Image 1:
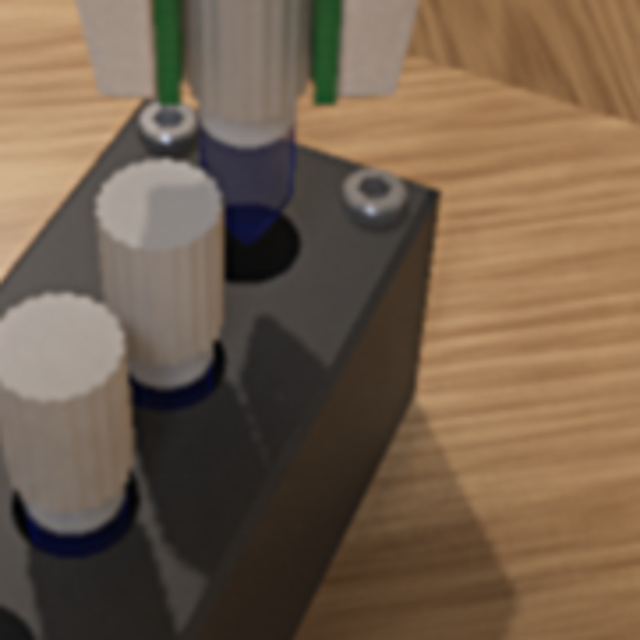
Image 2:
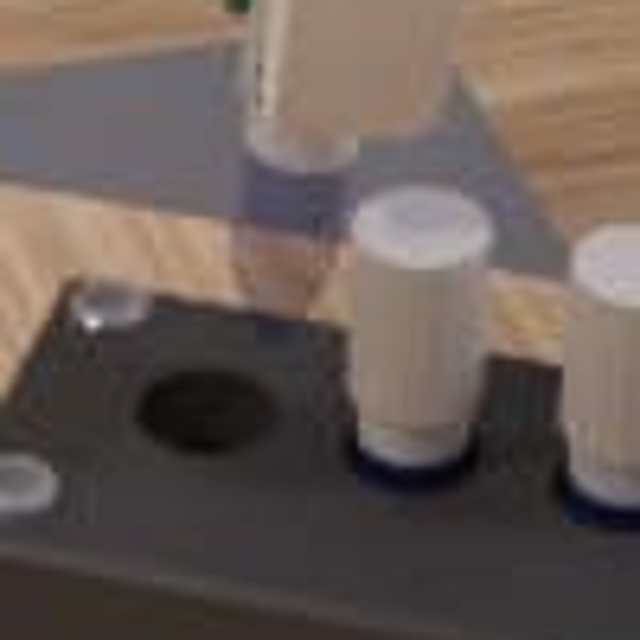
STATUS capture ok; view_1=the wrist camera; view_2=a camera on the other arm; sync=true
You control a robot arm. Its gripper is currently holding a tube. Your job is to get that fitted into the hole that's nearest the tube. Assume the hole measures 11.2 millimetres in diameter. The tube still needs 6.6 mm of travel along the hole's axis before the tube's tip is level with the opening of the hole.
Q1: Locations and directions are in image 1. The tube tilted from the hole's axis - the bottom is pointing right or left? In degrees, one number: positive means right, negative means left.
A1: 0

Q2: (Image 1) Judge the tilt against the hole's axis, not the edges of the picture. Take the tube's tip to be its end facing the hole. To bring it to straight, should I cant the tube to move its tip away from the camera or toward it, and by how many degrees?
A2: Tip toward the camera, 7°

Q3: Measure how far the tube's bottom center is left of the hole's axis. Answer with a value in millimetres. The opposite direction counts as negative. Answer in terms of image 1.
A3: -0.2

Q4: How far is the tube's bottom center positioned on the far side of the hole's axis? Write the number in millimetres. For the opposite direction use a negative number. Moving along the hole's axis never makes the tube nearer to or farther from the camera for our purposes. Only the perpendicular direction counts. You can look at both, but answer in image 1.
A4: -5.0

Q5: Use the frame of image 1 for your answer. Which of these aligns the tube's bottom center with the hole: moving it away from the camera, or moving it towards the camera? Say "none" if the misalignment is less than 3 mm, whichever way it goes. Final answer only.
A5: Away
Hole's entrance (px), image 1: [245, 242]
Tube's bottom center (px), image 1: [247, 234]
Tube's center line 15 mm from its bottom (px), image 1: [247, 133]
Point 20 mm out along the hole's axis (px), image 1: [246, 94]
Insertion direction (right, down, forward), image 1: [0.00, 0.72, 0.69]
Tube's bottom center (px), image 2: [269, 336]
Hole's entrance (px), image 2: [206, 411]
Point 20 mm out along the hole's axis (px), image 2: [207, 204]
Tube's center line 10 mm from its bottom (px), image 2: [286, 232]
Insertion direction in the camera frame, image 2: [-0.02, 0.83, 0.56]
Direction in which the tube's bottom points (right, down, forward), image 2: [-0.13, 0.83, 0.54]
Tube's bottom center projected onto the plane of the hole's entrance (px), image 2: [268, 403]
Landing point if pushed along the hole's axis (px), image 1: [247, 280]
